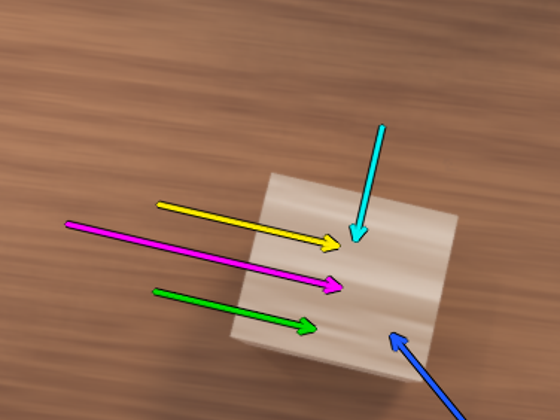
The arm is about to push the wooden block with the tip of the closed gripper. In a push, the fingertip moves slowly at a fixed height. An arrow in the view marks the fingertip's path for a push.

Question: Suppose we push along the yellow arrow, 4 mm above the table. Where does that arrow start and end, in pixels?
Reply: From [159, 204] to [336, 245]

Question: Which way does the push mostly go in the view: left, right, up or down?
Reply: right

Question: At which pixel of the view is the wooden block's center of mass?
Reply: [344, 285]

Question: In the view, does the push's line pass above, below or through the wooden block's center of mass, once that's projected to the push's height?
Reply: Above it

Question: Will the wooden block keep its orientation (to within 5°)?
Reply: No
